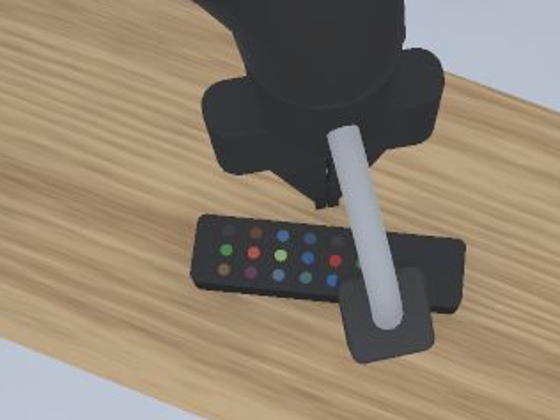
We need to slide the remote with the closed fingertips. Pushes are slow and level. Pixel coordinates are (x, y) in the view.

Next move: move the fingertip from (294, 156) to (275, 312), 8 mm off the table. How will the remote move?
It slides, and turns counterclockwise by about 40° (seen from above).
